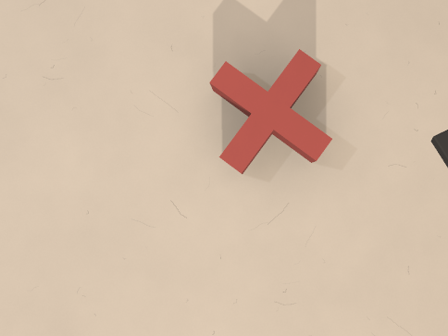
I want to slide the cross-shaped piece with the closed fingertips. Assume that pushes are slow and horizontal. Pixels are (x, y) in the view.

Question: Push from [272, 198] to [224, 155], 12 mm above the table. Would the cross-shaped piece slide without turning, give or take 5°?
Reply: No
